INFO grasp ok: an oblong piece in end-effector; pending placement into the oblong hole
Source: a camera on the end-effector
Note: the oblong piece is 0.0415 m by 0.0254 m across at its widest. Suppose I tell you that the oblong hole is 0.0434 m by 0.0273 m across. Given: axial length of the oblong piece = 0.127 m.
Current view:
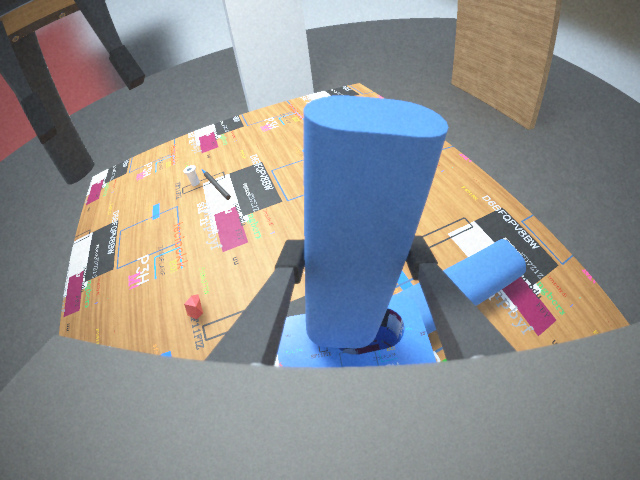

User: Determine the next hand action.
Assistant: Swing the oblong piece's top 7.4° to the left and 2.5° toward the viewer, pivoting on its tip. Roll it 10.4° anticlockwise, as seen from its top. Shift the oblong piece 0.016 m to the right. Then slide it straight in.
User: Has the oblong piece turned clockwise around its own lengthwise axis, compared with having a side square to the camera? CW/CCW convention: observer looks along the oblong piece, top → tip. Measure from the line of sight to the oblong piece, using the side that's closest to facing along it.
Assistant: No
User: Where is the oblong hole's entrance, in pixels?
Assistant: (368, 330)
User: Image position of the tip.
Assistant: (341, 328)
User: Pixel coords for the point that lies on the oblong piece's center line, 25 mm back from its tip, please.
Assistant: (345, 306)
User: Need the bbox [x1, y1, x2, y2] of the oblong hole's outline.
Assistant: [332, 307, 404, 354]
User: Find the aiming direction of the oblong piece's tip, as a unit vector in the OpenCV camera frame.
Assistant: [-0.03, 0.68, 0.73]
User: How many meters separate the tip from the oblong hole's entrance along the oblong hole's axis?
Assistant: 0.004 m
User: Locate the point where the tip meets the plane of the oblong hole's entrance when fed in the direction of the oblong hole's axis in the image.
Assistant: (342, 331)
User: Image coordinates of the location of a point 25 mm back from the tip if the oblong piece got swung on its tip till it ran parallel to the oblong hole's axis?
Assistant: (339, 308)
